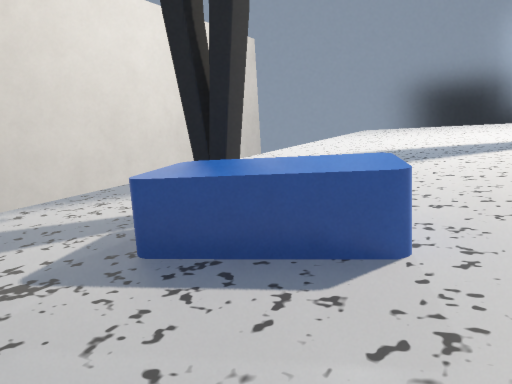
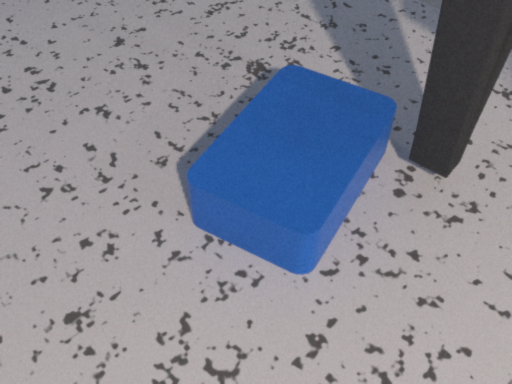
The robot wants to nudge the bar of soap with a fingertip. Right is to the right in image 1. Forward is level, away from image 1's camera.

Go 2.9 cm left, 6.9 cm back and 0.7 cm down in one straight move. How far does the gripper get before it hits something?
About 1.3 cm
